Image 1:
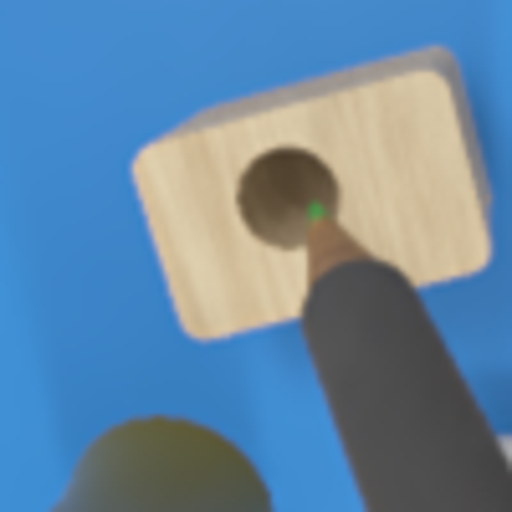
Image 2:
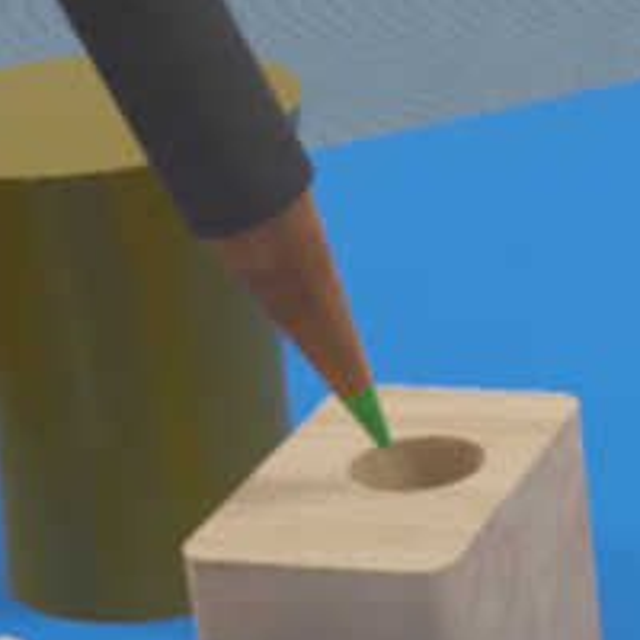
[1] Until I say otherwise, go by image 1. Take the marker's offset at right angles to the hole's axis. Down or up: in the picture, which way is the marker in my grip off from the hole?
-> down
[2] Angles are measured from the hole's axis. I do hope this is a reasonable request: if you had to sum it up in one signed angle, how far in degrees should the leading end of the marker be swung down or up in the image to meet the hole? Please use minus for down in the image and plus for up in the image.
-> -11°
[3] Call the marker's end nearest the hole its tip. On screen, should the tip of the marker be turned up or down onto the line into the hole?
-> down
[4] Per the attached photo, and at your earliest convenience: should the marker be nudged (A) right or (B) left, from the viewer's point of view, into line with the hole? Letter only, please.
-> B
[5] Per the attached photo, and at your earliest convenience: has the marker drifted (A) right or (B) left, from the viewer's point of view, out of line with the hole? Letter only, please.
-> A
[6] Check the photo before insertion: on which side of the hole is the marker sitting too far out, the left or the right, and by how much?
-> The right, 5.2 mm
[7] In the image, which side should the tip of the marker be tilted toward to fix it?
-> Right
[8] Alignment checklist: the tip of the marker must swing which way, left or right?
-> right
